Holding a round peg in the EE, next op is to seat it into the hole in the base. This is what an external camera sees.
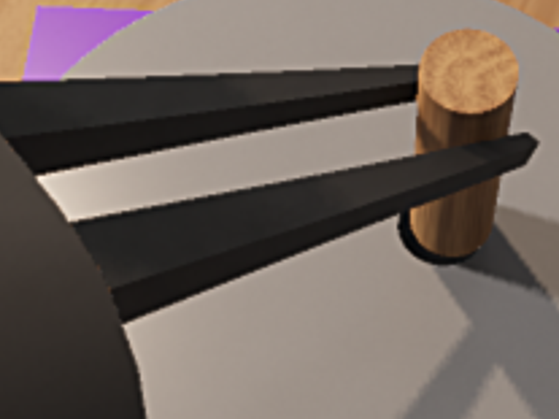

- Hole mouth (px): (441, 227)
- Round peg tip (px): (451, 219)
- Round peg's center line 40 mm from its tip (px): (465, 102)
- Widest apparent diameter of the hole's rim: 88 px
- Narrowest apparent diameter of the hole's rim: 75 px
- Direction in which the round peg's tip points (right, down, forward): [0.03, 0.47, 0.88]
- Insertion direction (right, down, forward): [-0.01, 0.54, 0.84]
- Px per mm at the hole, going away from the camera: 4.8
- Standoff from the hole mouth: 3.0 mm
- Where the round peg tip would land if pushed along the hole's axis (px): (450, 227)
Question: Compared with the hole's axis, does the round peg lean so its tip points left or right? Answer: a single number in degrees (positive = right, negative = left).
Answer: 1
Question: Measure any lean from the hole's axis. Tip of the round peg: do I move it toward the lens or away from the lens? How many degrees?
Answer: Toward the lens, 5°
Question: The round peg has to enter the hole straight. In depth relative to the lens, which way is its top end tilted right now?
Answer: Toward the lens
